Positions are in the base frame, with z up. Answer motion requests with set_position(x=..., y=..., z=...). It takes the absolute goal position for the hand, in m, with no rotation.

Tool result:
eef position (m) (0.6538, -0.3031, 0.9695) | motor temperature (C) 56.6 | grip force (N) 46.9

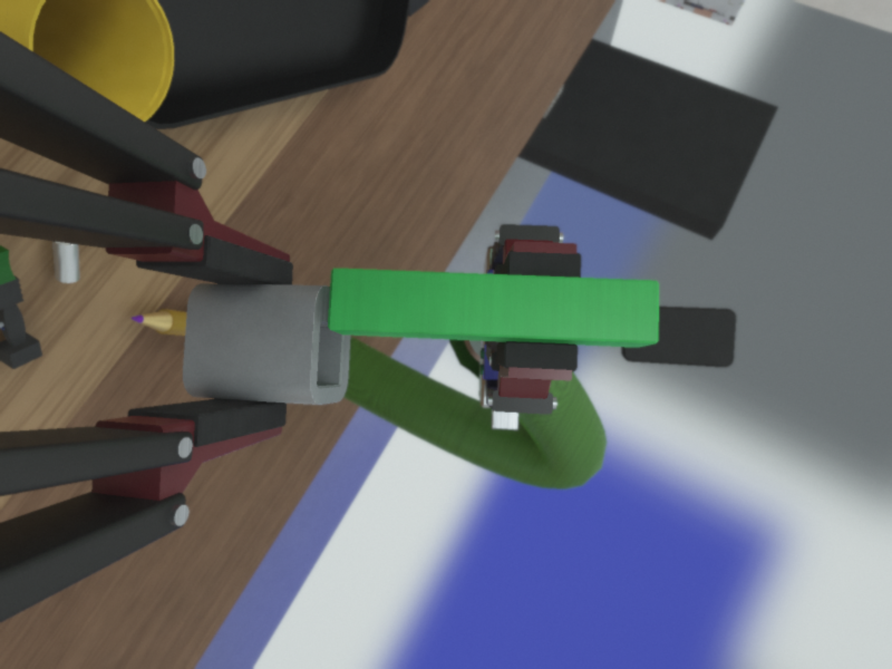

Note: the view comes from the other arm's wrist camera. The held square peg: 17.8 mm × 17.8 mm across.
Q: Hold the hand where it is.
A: set_position(x=0.6538, y=-0.3031, z=0.9695)
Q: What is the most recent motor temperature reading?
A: 56.6 C
